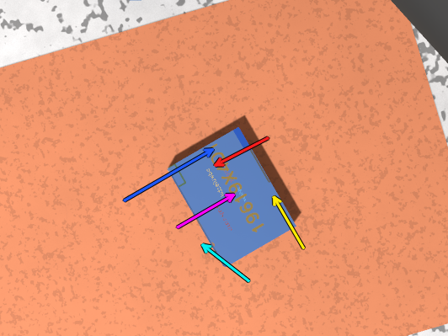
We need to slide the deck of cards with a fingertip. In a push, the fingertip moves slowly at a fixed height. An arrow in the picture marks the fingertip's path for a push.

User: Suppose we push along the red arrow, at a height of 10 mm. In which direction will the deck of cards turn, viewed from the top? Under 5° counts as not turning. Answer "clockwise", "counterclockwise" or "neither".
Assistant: counterclockwise
